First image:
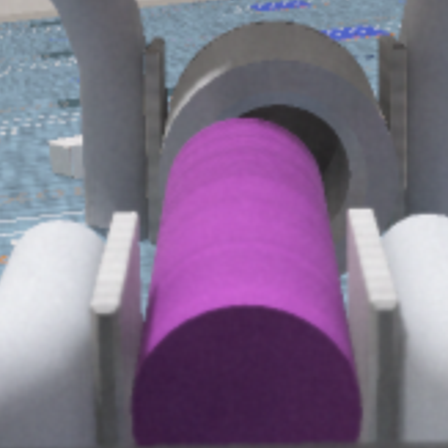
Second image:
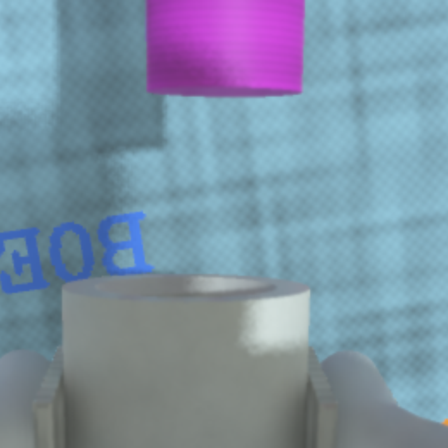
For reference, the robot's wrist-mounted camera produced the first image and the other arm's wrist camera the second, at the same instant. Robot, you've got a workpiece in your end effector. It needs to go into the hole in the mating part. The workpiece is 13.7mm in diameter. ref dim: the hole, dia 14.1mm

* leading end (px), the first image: (244, 195)
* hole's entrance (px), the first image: (278, 179)
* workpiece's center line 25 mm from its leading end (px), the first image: (245, 281)
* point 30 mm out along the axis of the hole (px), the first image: (287, 269)
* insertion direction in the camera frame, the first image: [-0.02, -0.36, 0.93]
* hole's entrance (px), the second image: (186, 286)
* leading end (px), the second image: (224, 92)
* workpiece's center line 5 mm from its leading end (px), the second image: (225, 31)
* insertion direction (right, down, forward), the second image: [-0.01, 0.97, 0.25]
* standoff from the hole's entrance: 17.3 mm
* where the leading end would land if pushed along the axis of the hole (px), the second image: (222, 290)
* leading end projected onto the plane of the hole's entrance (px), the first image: (243, 150)

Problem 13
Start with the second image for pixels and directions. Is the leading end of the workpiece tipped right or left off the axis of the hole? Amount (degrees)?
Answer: 0 degrees

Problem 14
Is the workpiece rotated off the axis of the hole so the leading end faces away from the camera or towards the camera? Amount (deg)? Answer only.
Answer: 0 degrees

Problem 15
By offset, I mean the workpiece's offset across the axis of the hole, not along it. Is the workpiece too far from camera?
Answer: No

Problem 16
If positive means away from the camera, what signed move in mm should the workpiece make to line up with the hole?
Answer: +2.9 mm
